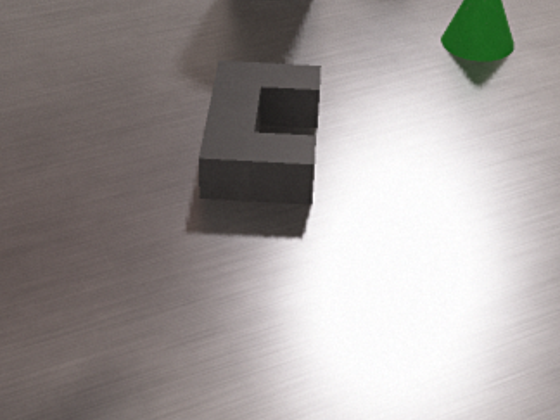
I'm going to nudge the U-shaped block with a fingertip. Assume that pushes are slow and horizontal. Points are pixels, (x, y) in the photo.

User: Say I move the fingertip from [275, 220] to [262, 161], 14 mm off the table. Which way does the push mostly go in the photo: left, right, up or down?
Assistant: up

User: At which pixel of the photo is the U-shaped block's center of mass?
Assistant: [254, 128]

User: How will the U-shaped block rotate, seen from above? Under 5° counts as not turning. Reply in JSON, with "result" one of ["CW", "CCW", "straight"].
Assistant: {"result": "straight"}
